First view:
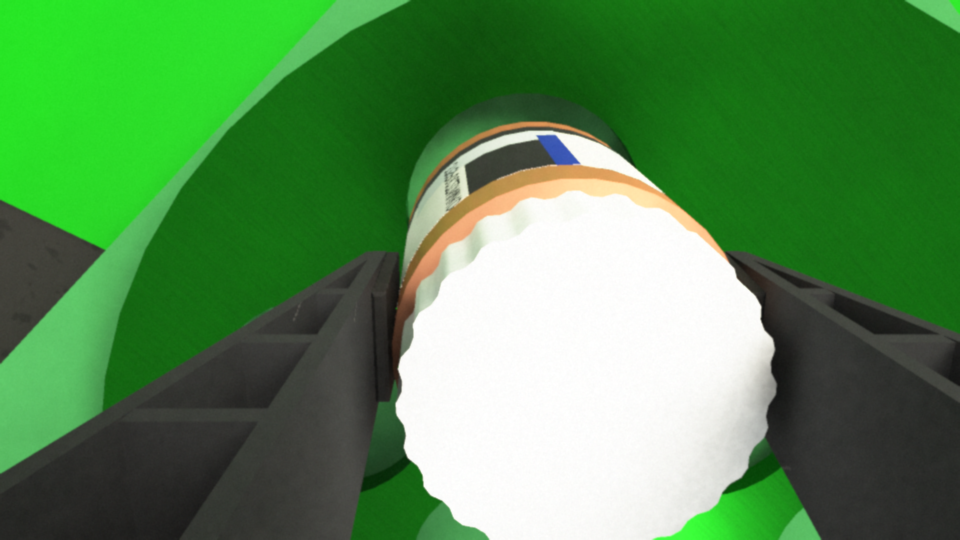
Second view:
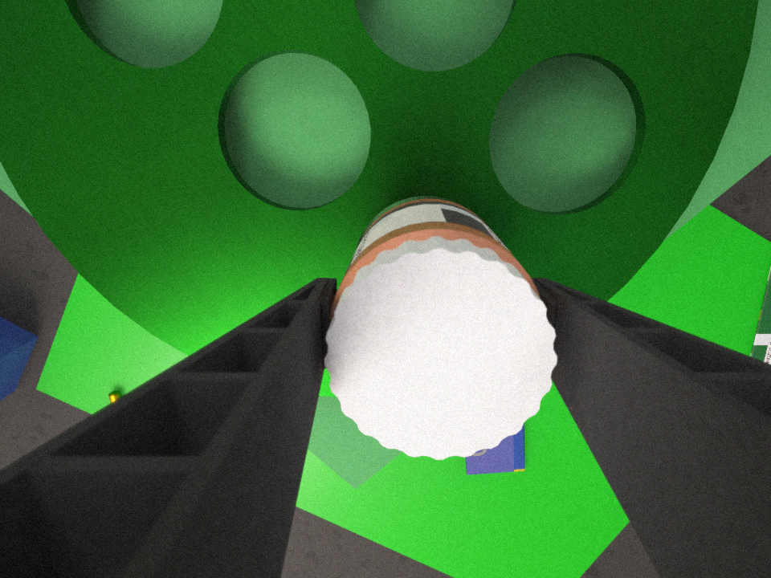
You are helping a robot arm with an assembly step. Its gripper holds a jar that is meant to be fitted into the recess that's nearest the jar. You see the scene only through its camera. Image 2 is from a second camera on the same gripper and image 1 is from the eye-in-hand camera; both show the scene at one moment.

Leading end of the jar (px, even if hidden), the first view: x=529, y=243
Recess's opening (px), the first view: x=524, y=213
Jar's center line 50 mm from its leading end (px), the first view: x=564, y=337
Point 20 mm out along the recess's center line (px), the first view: x=531, y=237
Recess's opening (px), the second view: x=424, y=267
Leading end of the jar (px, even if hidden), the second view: x=427, y=272
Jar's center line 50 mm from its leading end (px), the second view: x=434, y=326
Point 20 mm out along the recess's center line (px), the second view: x=428, y=282
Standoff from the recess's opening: 15 mm
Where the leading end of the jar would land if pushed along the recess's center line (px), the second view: x=424, y=261
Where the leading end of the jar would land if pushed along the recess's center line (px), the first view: x=524, y=224
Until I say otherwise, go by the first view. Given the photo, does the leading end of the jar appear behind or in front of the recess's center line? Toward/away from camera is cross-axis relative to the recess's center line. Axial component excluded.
Behind
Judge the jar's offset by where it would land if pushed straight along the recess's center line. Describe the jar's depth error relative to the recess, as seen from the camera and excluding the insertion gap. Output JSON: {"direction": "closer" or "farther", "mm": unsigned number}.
{"direction": "farther", "mm": 2}
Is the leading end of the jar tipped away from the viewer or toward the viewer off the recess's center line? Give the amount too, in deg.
Toward, 1°
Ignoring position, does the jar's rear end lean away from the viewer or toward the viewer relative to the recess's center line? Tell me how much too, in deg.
Away, 1°
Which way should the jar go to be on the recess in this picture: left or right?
right
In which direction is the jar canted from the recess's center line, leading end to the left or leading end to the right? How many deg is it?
Left, 1°
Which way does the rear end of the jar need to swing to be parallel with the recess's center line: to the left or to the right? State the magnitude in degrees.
Left, 1°
